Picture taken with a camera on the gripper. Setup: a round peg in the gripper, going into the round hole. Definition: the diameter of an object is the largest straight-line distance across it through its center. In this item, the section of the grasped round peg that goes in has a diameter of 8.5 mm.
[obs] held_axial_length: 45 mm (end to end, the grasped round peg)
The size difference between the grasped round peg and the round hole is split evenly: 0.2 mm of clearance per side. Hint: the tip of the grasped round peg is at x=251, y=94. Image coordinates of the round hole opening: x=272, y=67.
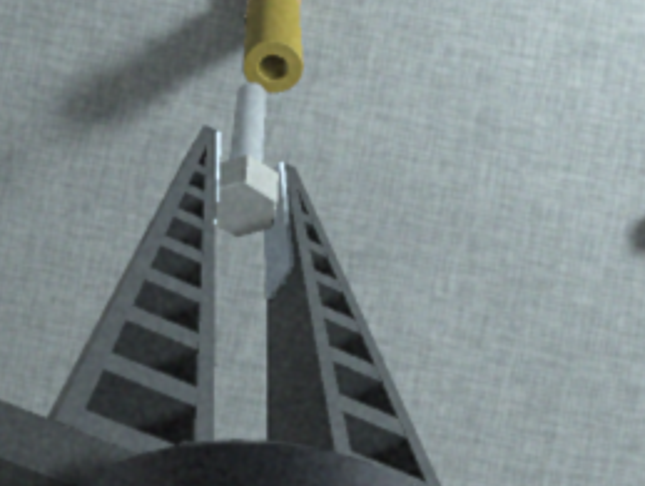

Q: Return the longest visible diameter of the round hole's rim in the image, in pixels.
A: 29 px
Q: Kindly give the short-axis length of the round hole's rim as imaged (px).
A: 25 px
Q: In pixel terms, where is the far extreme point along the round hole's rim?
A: x=272, y=80
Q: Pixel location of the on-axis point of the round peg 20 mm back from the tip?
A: x=247, y=139
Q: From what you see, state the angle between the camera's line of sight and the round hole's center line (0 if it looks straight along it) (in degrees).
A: 31 degrees
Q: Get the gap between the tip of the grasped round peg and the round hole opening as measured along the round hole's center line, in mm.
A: 11.1 mm
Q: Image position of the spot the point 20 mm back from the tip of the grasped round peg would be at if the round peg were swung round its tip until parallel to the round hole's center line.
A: x=248, y=137
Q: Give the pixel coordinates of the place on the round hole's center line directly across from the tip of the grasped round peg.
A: x=272, y=87
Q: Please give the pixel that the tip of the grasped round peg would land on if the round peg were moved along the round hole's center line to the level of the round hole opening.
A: x=252, y=74
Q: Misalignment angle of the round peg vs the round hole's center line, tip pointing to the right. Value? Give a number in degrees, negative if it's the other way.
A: 1
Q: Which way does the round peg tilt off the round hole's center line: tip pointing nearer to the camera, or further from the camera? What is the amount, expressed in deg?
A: Nearer, 3 degrees
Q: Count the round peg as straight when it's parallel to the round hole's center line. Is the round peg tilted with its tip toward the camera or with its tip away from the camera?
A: It's tilted 3° with its tip toward the camera.
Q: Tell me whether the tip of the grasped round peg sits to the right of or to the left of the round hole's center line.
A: Left
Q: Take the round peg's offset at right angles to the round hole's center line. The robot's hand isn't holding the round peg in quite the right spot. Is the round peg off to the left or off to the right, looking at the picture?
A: It's off to the left.
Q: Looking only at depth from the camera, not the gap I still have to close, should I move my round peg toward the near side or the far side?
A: Toward the near side.
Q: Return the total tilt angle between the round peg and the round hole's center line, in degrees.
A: 3 degrees
